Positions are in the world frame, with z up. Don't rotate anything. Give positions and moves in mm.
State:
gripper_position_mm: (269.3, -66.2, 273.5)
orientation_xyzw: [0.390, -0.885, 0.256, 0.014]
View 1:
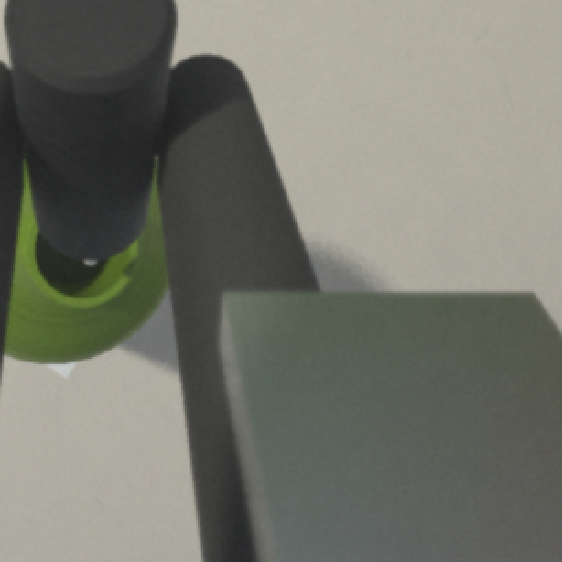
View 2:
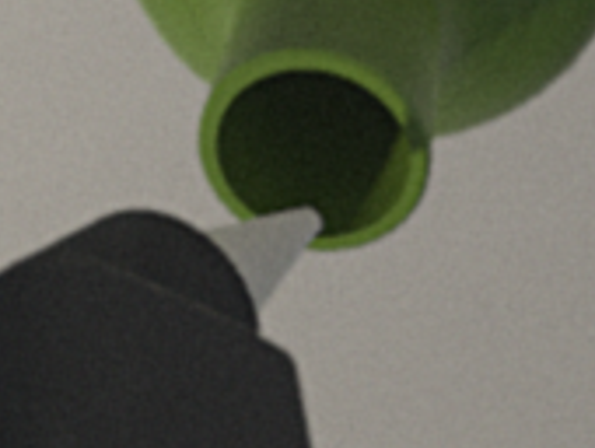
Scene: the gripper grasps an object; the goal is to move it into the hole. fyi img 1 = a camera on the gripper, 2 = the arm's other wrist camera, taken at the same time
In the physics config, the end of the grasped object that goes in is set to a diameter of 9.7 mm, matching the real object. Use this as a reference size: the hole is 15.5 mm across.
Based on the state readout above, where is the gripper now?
(269.3, -66.2, 273.5)
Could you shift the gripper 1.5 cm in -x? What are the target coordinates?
(254.3, -66.2, 273.5)
